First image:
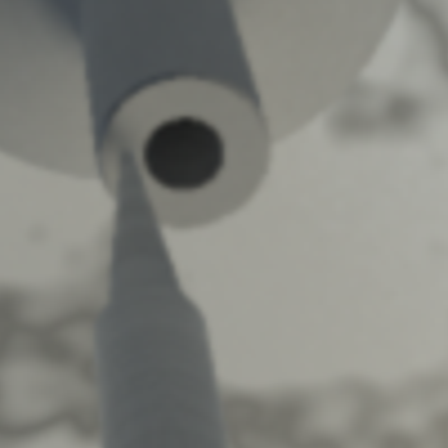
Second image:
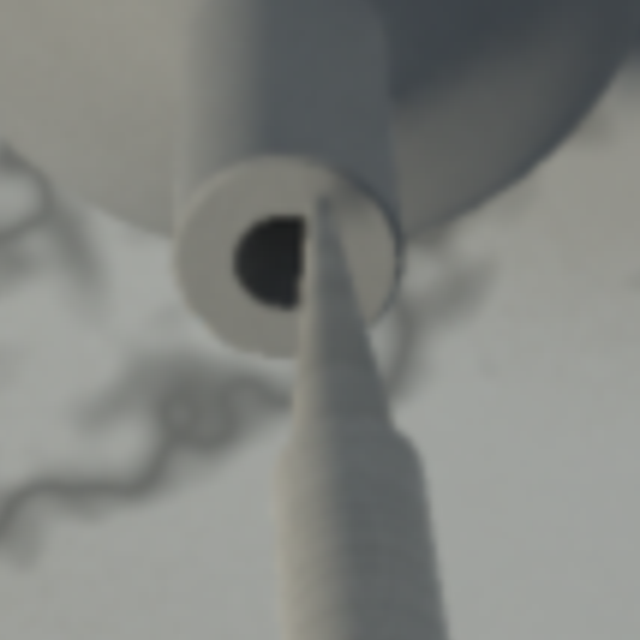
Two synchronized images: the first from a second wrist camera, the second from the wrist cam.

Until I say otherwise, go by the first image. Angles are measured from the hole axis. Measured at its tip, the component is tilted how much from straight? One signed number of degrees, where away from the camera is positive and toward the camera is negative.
+2.0°
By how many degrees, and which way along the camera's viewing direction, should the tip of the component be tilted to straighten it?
2.0° toward the camera
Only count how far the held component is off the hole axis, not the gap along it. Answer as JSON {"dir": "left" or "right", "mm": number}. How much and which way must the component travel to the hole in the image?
{"dir": "right", "mm": 4.0}
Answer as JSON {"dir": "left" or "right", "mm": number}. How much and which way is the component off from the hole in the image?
{"dir": "left", "mm": 4.0}
